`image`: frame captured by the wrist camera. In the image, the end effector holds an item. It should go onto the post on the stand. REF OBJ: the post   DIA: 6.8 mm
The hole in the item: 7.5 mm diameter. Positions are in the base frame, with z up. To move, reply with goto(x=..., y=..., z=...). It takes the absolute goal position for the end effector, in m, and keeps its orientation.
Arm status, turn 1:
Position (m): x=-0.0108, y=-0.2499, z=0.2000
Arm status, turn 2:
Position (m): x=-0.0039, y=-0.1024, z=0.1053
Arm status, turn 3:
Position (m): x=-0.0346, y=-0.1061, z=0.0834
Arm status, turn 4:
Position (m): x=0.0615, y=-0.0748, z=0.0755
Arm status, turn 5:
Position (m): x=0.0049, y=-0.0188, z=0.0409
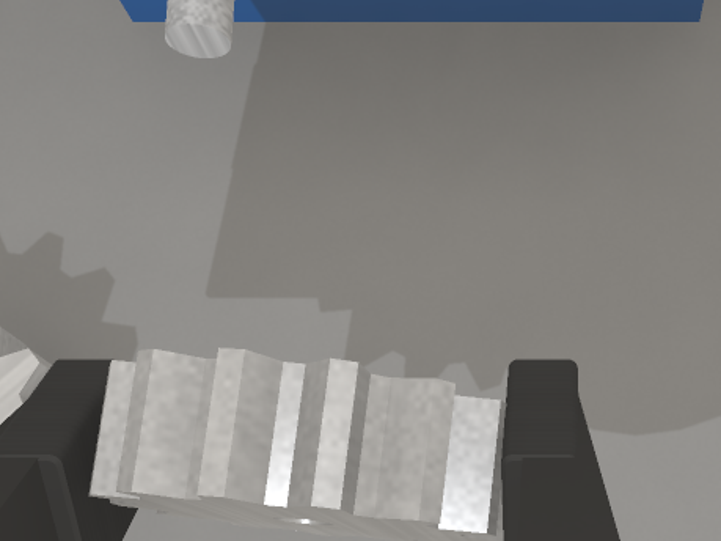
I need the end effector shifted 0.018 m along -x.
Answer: goto(x=-0.0131, y=-0.0188, z=0.0409)
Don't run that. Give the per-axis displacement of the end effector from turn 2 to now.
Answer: x=0.0088, y=0.0836, z=-0.0644
